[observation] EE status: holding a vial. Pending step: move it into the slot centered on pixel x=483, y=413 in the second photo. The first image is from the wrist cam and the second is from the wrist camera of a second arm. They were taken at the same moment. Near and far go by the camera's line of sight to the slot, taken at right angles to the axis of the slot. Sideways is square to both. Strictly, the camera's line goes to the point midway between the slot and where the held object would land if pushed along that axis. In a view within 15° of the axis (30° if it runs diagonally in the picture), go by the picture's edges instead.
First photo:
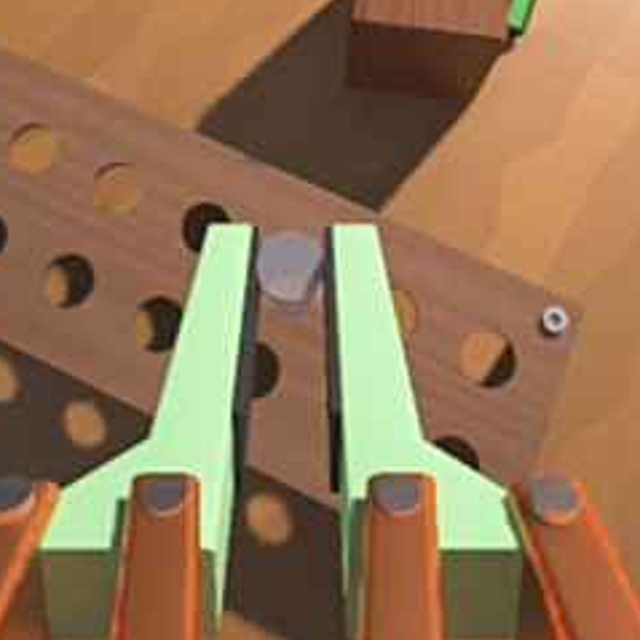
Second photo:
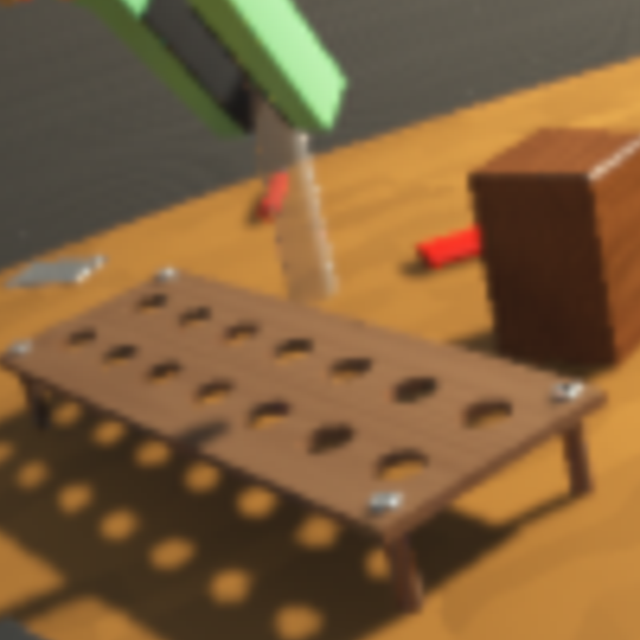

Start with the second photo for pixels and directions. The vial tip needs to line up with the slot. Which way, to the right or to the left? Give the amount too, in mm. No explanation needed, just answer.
right, 28 mm
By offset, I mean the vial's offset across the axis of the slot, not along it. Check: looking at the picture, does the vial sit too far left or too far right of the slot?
Too far left
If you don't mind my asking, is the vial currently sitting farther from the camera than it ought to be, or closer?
farther
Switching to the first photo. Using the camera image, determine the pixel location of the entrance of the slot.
(489, 359)
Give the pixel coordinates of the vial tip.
(295, 292)
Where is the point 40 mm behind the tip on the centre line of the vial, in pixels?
(291, 270)
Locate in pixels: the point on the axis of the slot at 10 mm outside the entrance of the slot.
(497, 358)
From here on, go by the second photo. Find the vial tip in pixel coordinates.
(313, 295)
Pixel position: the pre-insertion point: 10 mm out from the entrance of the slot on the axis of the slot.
(474, 366)
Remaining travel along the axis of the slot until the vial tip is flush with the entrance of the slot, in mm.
20 mm
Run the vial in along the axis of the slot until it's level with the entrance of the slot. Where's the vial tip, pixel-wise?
(334, 383)
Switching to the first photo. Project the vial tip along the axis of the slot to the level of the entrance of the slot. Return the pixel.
(297, 300)
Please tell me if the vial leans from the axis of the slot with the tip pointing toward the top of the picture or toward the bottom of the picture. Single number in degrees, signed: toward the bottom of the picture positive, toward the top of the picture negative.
-0.2
